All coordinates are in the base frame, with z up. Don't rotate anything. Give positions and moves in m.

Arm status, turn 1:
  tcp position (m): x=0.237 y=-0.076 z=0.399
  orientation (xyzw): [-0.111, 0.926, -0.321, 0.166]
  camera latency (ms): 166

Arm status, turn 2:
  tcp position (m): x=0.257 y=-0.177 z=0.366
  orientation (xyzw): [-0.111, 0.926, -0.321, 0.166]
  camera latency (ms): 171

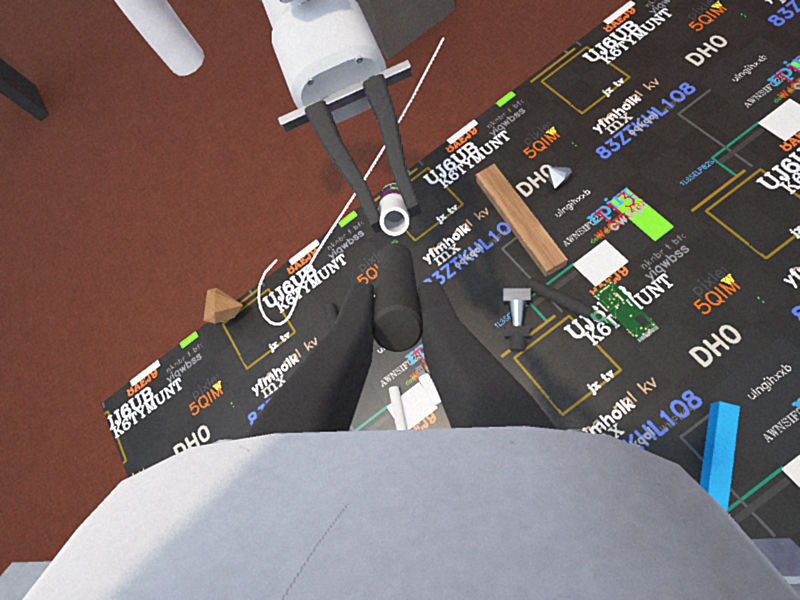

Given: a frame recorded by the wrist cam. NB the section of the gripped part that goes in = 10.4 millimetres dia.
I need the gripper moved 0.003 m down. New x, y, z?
x=0.257 y=-0.177 z=0.363

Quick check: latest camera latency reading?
171 ms
